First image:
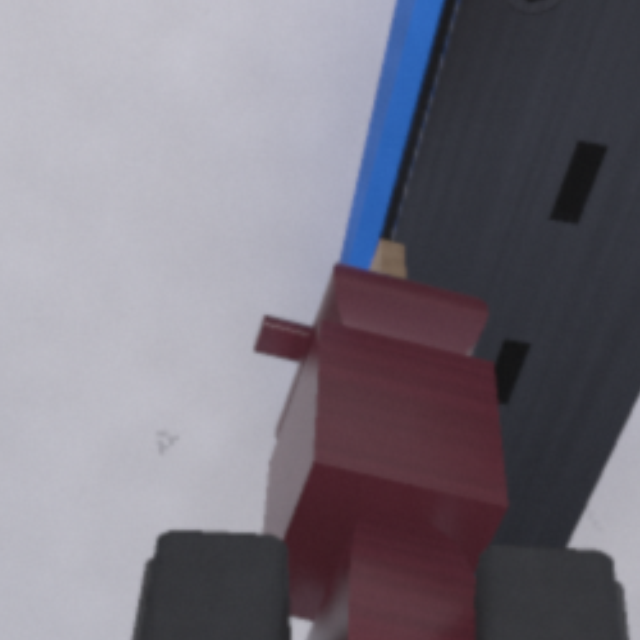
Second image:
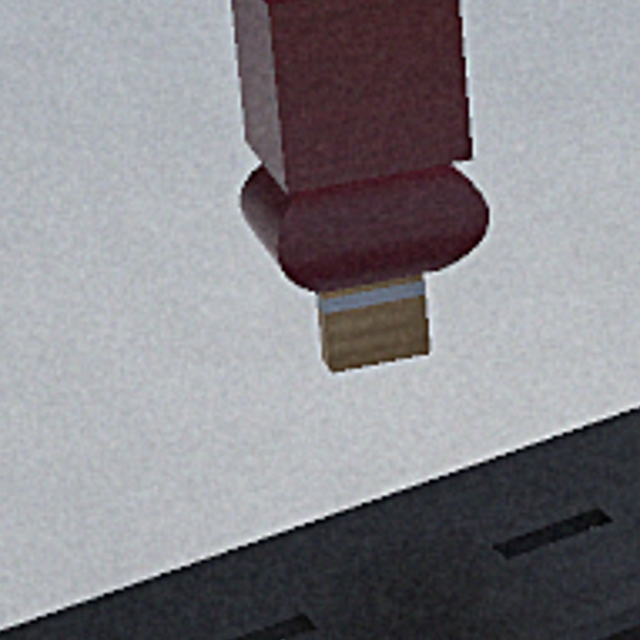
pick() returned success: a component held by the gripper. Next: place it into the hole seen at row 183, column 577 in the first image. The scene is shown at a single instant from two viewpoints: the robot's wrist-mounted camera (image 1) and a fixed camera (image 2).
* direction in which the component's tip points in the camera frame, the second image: [0.07, 0.96, 0.26]
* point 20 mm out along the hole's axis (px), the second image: [513, 308]
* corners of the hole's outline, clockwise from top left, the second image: [492, 545], [598, 507], [614, 521], [506, 560]
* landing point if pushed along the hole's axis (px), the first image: [380, 203]
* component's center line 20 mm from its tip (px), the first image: [377, 426]
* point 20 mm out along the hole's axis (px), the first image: [598, 327]
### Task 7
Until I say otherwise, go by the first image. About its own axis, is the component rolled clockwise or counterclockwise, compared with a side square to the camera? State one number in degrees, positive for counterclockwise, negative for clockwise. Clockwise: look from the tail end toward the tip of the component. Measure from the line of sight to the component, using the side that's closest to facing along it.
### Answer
-17
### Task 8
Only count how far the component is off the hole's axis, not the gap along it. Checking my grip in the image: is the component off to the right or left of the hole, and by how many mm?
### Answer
Left, 18.8 mm
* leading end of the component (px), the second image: [377, 359]
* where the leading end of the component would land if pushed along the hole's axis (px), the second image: [399, 477]
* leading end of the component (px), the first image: [377, 278]
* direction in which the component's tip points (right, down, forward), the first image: [0.05, -0.59, 0.81]
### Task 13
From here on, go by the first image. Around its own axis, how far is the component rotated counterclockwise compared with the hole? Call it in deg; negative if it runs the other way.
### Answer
-6
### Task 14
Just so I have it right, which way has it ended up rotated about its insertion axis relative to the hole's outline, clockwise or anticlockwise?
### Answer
Clockwise
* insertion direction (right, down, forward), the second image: [0.16, 0.94, 0.30]
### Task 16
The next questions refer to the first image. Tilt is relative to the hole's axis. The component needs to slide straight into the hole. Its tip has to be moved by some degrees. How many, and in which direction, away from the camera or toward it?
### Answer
5 degrees, toward the camera.
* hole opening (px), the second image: [553, 533]
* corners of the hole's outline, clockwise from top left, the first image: [577, 140], [608, 145], [578, 224], [548, 219]
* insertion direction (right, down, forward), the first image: [0.06, -0.66, 0.75]
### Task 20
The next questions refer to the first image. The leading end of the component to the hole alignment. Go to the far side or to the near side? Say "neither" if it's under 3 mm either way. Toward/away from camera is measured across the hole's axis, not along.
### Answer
neither
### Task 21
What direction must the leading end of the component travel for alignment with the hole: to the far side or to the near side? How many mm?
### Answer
0.9 mm to the near side
